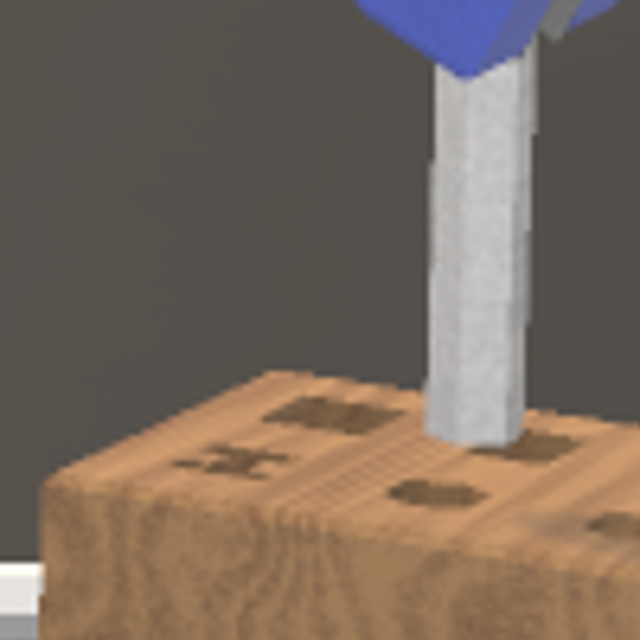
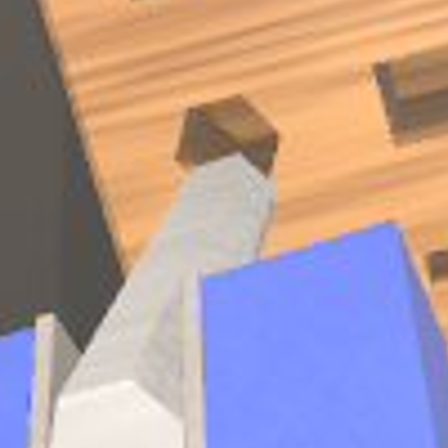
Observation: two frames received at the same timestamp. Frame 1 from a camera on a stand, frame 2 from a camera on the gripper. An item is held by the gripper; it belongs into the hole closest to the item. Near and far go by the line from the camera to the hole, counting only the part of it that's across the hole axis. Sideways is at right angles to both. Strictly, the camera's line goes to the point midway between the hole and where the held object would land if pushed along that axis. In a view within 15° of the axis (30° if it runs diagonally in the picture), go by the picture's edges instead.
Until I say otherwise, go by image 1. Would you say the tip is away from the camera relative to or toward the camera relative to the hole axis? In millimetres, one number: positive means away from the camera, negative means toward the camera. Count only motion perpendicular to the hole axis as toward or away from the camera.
-1.3
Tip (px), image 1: (474, 434)
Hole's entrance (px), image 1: (437, 494)
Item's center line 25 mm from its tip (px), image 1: (483, 131)
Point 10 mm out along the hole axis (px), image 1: (440, 375)
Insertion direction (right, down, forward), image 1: [-0.08, 0.93, 0.36]
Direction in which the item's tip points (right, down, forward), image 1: [-0.08, 0.93, 0.36]
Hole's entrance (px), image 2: (227, 147)
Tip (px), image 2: (229, 200)
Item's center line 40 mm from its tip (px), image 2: (140, 397)
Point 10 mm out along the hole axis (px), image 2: (211, 178)
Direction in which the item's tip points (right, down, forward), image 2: [0.18, -0.20, 0.96]
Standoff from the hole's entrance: 5.5 mm
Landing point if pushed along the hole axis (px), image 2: (237, 182)
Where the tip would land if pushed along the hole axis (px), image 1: (472, 500)
